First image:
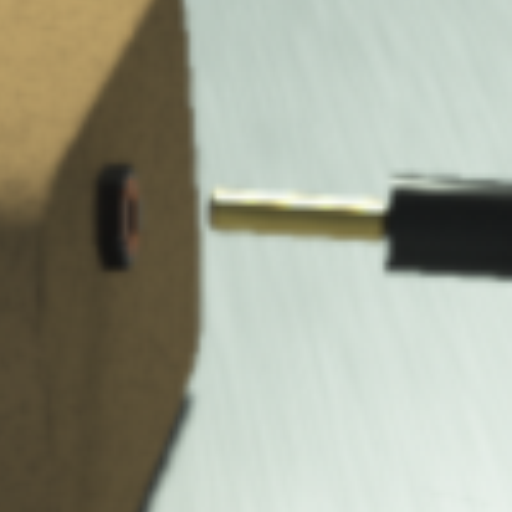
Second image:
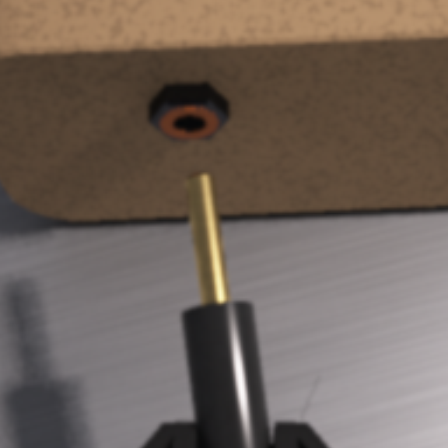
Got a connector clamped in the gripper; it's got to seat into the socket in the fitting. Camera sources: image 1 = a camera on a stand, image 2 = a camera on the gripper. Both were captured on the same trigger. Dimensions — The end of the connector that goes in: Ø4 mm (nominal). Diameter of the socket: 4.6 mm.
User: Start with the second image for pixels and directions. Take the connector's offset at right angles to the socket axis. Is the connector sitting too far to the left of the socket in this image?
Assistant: No

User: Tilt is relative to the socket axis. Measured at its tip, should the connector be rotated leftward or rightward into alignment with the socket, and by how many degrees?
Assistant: Rightward, 5°

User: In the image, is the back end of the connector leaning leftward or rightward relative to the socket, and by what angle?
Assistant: Rightward, 5°

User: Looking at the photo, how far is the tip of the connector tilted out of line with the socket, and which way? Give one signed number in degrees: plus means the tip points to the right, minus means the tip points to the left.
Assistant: -5°

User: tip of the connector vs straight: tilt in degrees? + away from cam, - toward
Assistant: -6°
